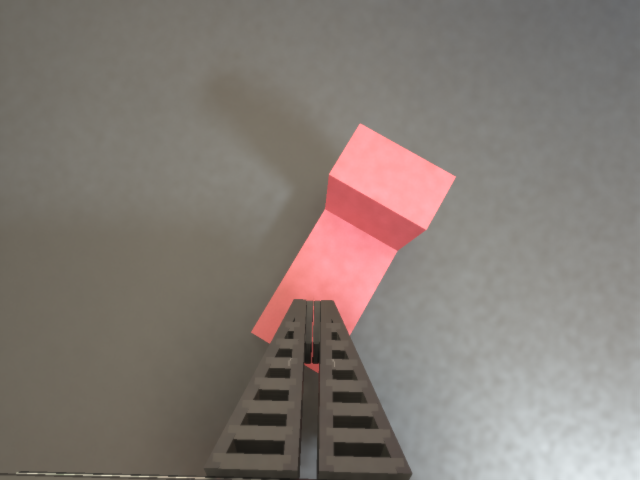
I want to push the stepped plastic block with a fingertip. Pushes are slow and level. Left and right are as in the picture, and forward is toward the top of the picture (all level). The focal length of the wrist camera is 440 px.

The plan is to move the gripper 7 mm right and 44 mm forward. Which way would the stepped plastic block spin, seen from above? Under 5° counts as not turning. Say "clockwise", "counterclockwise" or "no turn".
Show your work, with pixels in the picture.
The push goes from (313, 311) to (334, 177).
In the picture, it goes mostly up.
The center of mass is at (353, 242). Projected to the push's height, it's at (358, 234).
The push's line passes left of the center of mass.
Pushing up, left of the center of mass, turns it clockwise.
Answer: clockwise
